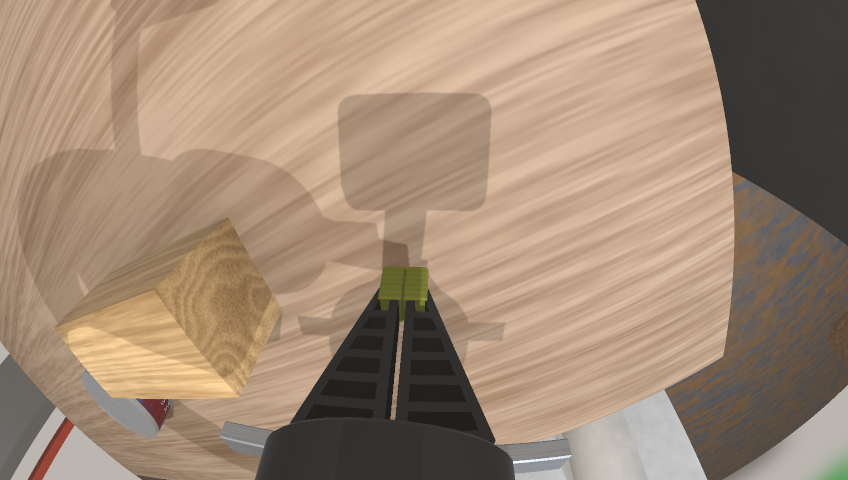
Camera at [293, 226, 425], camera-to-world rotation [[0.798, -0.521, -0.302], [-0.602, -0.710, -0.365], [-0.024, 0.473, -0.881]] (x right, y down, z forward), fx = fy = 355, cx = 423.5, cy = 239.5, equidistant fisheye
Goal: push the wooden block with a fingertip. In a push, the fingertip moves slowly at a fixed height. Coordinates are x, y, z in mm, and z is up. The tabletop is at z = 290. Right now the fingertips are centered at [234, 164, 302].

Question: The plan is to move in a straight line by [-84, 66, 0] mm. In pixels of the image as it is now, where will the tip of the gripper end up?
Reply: [191, 266]

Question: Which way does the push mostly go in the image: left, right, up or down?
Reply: left

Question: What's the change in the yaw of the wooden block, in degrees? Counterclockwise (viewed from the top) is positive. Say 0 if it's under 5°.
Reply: 12

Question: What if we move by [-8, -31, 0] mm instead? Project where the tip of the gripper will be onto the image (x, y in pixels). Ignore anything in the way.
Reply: [433, 330]

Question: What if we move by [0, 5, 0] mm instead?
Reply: [398, 270]
